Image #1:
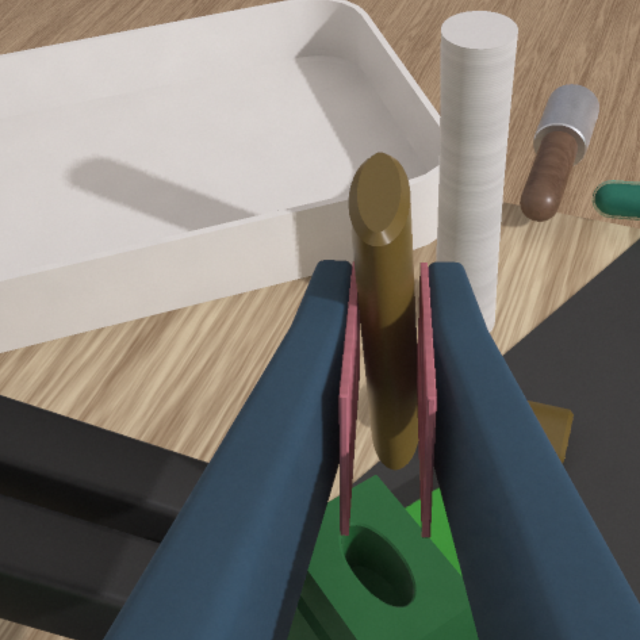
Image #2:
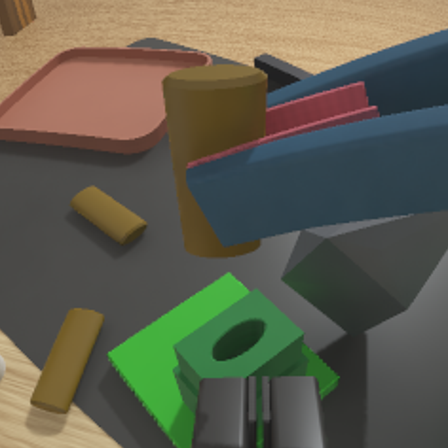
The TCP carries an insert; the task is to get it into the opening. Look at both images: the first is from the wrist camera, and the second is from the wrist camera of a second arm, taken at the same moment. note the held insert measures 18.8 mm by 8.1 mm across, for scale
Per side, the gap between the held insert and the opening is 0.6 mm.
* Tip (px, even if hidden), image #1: (395, 426)
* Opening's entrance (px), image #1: (376, 563)
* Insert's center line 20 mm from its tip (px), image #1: (390, 344)
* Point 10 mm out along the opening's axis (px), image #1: (375, 533)
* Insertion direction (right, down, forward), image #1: [0.04, 0.72, 0.69]
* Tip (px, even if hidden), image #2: (222, 248)
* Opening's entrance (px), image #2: (238, 339)
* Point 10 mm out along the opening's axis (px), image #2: (237, 321)
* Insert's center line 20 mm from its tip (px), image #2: (219, 190)
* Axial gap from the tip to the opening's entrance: 37.9 mm
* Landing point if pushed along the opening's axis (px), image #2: (230, 329)
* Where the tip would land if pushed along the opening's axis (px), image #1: (397, 552)
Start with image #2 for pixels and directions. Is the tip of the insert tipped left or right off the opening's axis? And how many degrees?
1° left
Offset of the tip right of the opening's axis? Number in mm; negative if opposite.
-2.4
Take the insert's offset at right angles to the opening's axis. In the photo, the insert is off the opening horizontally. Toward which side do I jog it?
The right side
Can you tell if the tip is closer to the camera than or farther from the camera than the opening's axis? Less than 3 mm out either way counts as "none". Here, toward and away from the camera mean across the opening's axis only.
Farther
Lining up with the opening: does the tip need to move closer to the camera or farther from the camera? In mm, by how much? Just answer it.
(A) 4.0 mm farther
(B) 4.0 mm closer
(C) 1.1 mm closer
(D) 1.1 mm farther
B
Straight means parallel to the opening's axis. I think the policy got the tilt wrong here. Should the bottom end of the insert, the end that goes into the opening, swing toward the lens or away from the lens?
toward
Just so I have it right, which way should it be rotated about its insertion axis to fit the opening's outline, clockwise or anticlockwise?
Anticlockwise
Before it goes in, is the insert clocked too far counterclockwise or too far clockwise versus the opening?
clockwise
